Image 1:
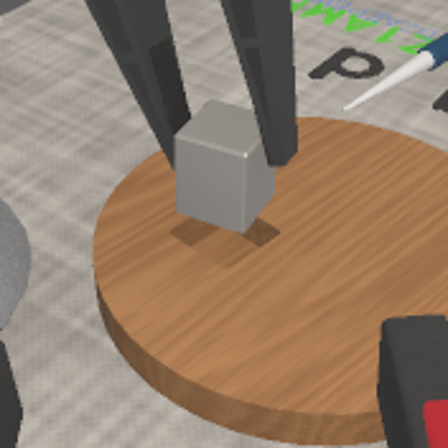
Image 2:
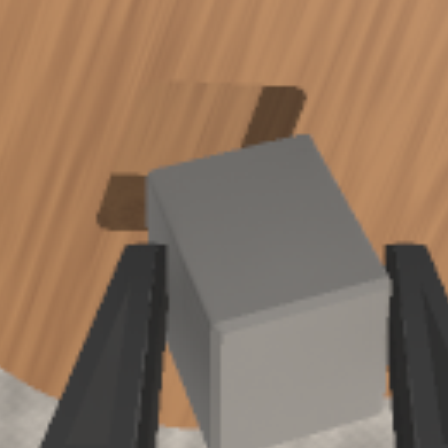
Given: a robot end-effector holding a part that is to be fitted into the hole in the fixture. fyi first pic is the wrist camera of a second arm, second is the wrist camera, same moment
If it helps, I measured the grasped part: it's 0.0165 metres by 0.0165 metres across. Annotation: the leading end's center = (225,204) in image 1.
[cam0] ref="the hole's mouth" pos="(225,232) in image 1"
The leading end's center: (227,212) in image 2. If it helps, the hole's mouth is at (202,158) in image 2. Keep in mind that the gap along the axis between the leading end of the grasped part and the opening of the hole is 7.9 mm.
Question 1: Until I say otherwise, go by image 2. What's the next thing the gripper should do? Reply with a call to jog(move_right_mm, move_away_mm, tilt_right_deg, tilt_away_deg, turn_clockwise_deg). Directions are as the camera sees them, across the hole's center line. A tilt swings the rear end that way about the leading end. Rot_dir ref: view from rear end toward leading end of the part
jog(0.0, 0.0, 0, 0, 18)
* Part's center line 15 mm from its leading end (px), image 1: (226,147)
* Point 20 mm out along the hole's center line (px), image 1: (226,158)
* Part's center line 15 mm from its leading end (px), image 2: (281,327)
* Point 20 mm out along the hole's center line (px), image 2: (269,303)
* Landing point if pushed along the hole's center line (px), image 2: (202,158)
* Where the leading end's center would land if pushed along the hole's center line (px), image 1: (225,232)
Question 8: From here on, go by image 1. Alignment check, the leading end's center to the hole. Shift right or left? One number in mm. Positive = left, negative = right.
0
